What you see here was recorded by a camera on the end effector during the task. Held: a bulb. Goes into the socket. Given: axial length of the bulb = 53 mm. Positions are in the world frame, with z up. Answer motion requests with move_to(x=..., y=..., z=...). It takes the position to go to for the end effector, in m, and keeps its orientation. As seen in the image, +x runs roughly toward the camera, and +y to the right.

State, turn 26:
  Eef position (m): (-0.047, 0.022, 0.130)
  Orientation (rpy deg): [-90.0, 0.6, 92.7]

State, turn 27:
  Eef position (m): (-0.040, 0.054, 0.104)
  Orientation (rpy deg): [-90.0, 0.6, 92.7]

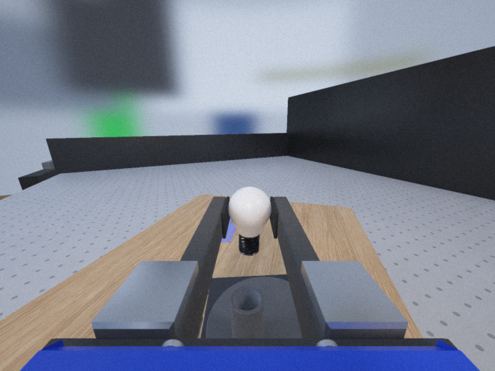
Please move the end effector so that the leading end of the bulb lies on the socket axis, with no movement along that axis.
move_to(x=-0.005, y=0.055, z=0.104)

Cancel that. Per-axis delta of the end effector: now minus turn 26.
(0.007, 0.032, -0.026)
